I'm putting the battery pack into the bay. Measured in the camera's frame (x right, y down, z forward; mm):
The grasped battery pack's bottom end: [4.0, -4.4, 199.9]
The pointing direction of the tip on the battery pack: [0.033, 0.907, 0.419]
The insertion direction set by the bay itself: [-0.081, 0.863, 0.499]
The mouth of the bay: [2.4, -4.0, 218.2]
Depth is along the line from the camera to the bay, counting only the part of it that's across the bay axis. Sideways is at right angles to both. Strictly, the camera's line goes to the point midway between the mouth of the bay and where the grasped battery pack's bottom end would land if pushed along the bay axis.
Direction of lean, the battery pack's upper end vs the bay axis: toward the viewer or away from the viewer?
away

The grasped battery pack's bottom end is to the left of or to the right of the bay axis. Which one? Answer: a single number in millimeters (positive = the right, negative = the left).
2

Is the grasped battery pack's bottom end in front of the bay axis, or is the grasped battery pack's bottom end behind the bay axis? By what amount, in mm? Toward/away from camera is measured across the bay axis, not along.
16 mm in front

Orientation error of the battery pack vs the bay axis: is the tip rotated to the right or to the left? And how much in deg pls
6.9° right
